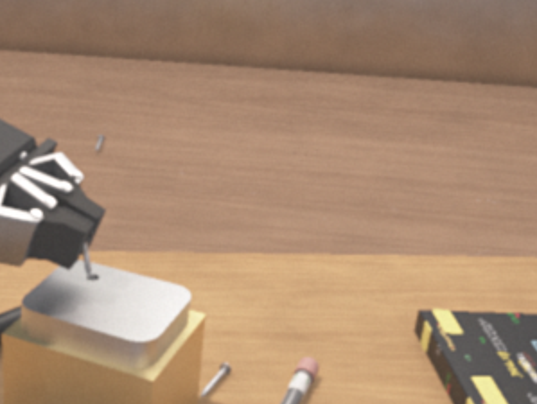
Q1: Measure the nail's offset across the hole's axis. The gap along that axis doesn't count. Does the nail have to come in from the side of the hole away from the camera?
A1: No

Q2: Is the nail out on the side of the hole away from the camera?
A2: No

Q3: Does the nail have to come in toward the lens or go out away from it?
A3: out

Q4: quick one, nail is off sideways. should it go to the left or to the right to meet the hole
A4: to the right

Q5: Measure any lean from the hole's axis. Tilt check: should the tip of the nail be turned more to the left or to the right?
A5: left

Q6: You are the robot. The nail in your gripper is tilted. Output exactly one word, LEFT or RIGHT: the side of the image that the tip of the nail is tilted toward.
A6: RIGHT

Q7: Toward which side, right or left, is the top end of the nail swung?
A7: left
